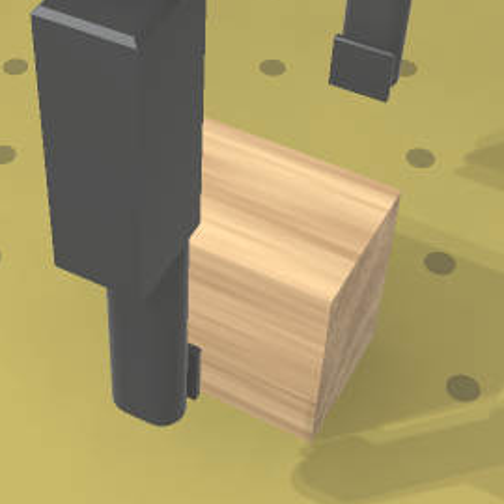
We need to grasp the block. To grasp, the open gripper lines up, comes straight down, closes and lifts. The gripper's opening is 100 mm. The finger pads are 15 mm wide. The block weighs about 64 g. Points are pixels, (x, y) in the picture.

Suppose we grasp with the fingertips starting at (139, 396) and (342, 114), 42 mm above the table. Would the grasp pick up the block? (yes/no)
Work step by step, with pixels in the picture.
Way in: clear.
The fingers overlap it by 10 mm from their tips.
Width at the pads: 37 mm
Once gripped, the pads press on it head-on.
Weight: about 64 g
Center of mass: (250, 275), 1 mm horizontally from the middle of where it's gripped
The pads can hold that.
Answer: yes
